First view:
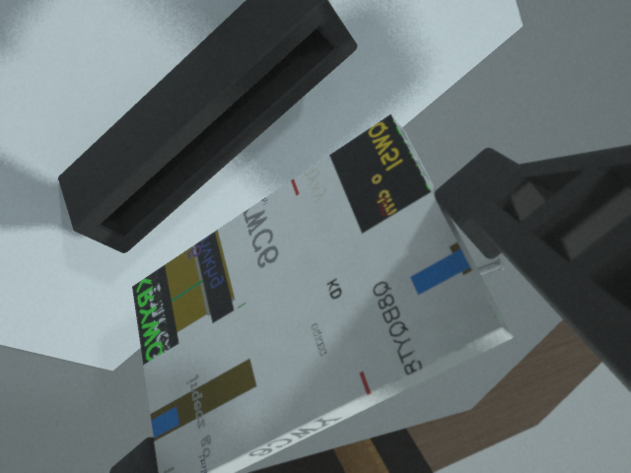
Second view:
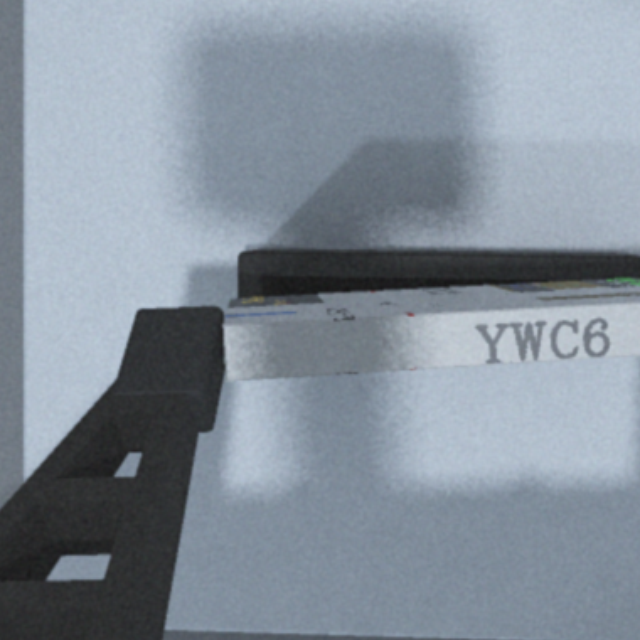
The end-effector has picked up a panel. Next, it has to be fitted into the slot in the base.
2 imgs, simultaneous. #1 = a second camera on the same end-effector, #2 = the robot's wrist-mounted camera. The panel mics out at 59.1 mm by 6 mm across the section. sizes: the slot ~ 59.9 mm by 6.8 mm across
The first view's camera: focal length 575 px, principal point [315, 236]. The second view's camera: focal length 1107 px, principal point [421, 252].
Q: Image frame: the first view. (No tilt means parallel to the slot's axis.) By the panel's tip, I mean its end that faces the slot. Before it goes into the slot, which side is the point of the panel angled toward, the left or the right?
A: It's angled toward the right.
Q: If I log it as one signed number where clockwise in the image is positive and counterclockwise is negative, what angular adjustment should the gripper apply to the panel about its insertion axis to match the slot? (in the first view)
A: 3°
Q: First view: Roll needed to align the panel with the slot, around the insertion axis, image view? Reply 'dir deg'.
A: cw 3
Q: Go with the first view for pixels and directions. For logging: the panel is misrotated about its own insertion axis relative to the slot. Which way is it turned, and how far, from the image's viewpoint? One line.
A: counterclockwise 3 degrees
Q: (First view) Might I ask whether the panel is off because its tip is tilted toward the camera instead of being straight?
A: Yes
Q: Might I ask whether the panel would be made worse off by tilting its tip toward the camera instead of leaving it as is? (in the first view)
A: Yes
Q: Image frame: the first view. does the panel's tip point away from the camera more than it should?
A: no
